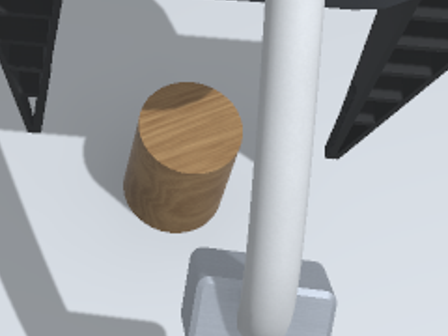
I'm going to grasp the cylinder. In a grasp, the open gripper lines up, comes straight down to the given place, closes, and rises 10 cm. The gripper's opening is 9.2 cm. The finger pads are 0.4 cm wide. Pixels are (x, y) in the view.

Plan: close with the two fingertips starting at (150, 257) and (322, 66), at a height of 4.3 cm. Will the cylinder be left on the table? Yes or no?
Yes
